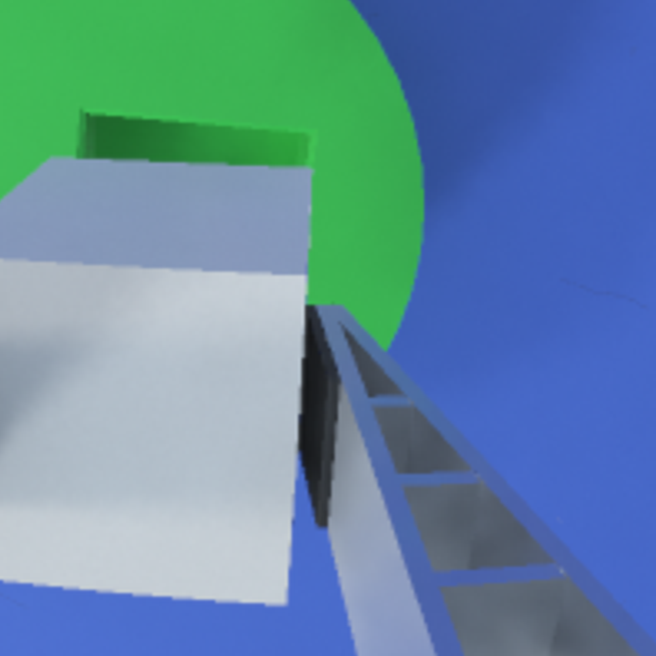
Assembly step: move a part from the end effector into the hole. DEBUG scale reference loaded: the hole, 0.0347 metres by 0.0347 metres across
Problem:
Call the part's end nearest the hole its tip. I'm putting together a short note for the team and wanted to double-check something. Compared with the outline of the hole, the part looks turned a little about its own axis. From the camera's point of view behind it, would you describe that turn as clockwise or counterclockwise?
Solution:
Counterclockwise
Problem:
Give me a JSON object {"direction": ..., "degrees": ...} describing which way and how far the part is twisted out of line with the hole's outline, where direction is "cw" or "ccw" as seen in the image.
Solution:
{"direction": "ccw", "degrees": 4}
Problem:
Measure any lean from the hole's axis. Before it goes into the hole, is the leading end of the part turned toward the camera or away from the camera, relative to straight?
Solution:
away
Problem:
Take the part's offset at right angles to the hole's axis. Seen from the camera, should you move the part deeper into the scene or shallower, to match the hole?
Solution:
Deeper
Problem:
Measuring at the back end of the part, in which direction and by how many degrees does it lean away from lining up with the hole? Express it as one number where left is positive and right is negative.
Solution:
+5°
